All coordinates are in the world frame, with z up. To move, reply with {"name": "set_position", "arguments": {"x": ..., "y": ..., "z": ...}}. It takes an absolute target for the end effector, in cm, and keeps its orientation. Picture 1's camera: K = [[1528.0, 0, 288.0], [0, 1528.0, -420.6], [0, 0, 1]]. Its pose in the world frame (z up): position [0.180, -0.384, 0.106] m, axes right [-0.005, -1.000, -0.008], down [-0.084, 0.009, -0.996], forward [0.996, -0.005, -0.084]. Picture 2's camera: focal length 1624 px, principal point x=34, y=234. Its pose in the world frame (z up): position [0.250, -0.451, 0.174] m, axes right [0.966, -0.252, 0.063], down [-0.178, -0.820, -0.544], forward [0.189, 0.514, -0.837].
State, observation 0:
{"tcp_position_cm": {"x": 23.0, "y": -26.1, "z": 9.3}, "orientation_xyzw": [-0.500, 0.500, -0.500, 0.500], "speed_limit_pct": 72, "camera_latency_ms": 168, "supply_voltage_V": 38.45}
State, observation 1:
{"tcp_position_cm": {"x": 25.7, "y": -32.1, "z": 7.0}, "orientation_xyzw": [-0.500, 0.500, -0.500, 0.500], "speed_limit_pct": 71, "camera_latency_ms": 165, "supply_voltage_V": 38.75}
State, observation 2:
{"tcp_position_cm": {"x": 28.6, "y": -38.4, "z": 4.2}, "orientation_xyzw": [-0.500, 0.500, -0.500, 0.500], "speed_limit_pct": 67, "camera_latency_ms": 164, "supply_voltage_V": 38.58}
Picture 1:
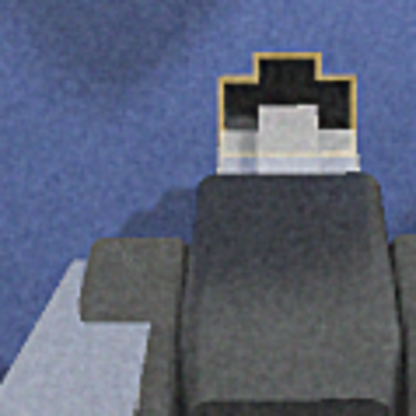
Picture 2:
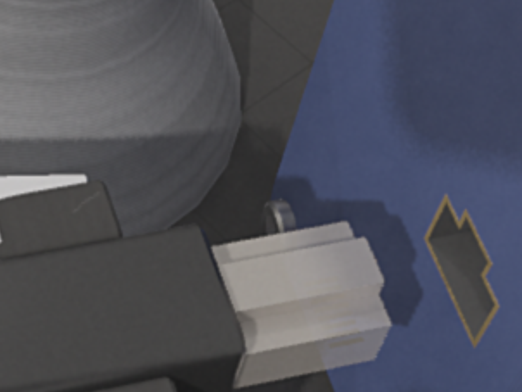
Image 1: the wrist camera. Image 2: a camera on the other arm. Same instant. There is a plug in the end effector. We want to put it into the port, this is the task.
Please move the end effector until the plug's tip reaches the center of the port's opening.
{"name": "set_position", "arguments": {"x": 29.6, "y": -38.4, "z": 4.2}}
